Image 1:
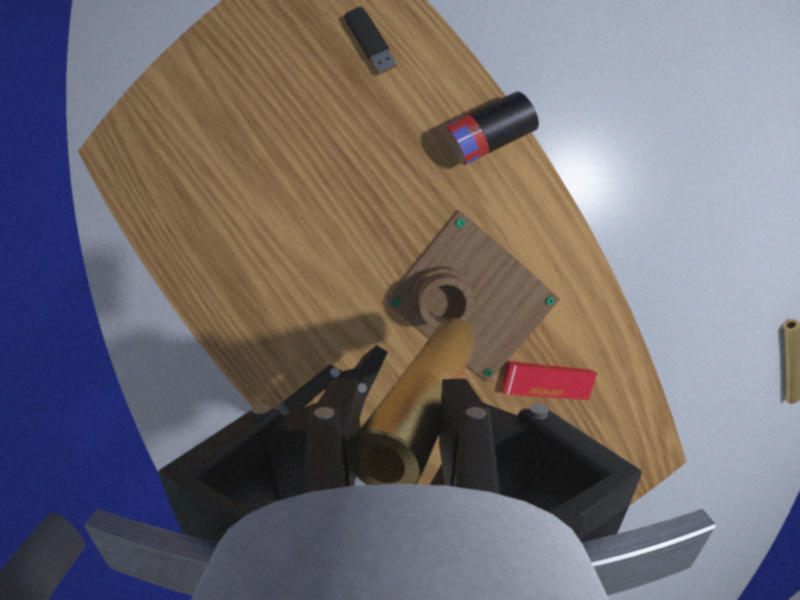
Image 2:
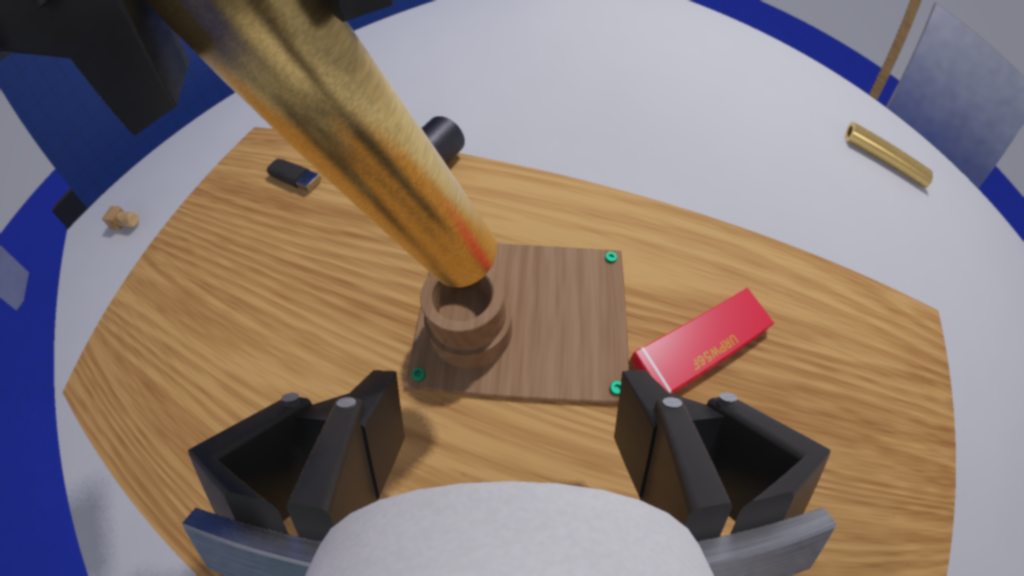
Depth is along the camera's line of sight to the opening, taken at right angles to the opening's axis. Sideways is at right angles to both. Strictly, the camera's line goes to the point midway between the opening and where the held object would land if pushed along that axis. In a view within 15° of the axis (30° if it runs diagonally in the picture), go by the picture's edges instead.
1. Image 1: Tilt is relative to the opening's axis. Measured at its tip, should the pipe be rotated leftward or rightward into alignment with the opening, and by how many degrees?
Leftward, 16°

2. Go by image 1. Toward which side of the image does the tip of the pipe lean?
Right

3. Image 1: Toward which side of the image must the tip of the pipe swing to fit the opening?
Left

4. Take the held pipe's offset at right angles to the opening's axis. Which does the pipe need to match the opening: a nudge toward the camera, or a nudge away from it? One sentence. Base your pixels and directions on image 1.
It needs a nudge toward the camera.

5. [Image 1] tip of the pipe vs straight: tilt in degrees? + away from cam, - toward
+8°

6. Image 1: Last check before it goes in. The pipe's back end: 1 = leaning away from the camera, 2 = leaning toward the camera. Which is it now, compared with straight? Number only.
2

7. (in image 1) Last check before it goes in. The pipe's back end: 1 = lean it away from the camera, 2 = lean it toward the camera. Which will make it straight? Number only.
1
